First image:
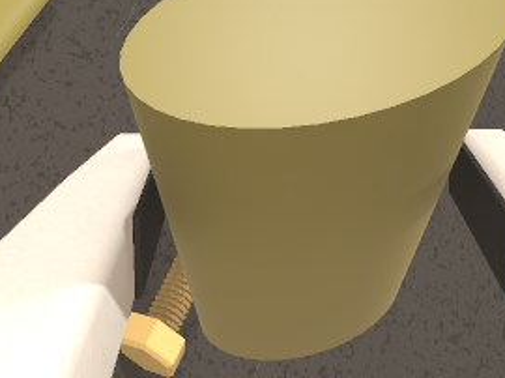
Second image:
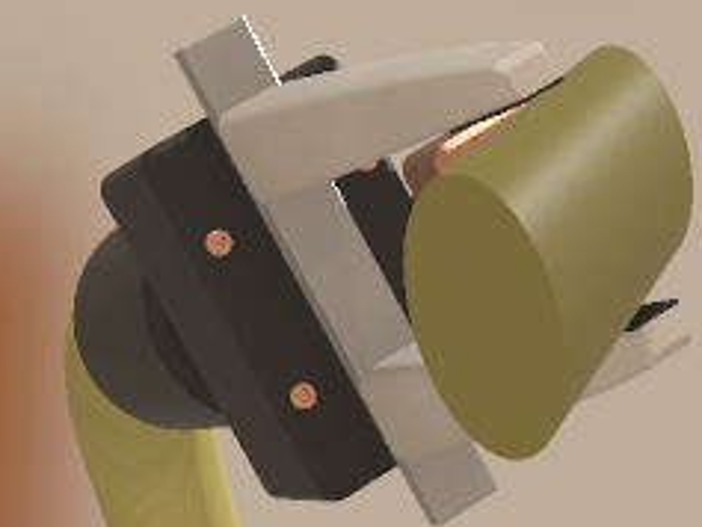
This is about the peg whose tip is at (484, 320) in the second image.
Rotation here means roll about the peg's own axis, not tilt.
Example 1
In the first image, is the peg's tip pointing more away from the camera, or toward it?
Away

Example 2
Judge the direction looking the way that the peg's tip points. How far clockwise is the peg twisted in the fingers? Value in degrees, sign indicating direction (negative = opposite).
-13
